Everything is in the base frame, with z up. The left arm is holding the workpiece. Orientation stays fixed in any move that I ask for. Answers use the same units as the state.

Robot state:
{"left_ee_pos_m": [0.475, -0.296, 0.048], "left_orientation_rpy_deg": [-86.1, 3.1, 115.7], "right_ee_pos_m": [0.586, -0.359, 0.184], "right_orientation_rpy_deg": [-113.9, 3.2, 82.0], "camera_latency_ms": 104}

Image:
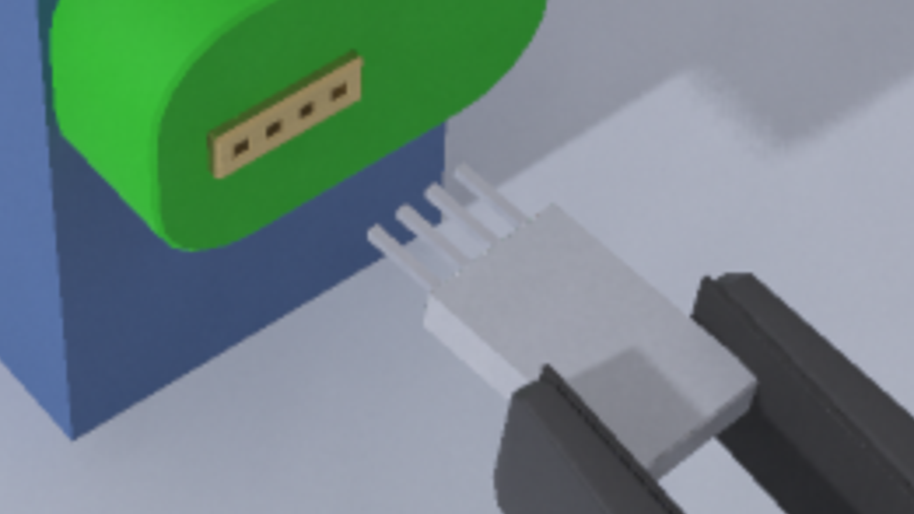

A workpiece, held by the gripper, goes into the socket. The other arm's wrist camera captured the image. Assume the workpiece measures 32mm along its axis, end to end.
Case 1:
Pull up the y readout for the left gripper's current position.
-0.296 m

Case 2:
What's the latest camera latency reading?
104 ms

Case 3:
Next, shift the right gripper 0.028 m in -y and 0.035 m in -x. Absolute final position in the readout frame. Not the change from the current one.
[0.551, -0.387, 0.184]
